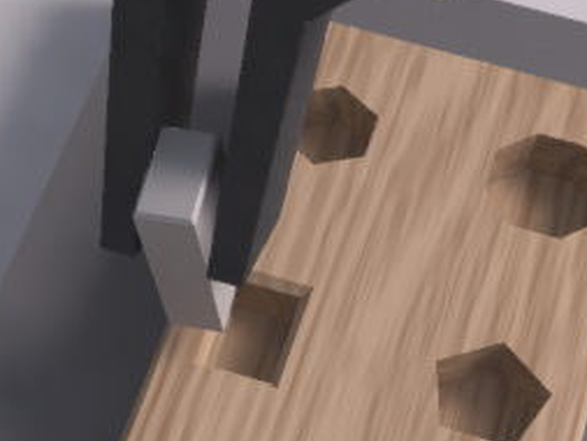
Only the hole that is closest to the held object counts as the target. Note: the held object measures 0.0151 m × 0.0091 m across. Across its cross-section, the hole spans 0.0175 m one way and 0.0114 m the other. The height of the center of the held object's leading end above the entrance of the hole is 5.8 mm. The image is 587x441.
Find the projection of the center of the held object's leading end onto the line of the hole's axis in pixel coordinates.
(254, 306)

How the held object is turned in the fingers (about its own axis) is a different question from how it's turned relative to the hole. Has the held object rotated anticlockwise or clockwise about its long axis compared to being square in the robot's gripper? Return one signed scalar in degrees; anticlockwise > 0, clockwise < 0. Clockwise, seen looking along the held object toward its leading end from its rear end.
4

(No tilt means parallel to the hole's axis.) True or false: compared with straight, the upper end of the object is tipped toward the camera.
True

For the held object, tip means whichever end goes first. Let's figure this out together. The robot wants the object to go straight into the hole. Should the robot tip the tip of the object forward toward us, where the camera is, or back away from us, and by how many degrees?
Forward toward us, 5 degrees.

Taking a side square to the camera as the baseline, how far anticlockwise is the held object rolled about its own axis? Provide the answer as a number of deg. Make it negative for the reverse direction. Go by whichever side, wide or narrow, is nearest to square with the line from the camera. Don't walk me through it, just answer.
-28

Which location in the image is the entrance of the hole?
(253, 325)

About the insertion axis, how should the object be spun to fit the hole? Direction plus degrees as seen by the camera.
CW 4°

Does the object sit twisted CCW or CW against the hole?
It sits twisted 4° CCW.

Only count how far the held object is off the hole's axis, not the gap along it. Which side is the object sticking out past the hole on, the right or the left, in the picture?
left

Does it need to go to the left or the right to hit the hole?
right

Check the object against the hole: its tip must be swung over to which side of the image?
Left

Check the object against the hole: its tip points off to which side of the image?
Right

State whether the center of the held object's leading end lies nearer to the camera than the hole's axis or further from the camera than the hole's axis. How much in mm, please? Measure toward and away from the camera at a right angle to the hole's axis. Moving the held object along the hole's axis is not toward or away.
3.0 mm further

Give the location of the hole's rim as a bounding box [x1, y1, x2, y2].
[203, 273, 301, 378]

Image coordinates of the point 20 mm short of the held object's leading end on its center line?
(190, 223)

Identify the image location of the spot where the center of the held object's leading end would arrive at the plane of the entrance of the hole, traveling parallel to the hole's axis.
(208, 308)

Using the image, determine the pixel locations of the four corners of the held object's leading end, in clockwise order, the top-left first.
(195, 247), (242, 255), (221, 330), (174, 322)

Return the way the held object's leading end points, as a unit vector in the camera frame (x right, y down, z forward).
[0.11, 0.33, 0.94]

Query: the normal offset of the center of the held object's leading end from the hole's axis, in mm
8.2
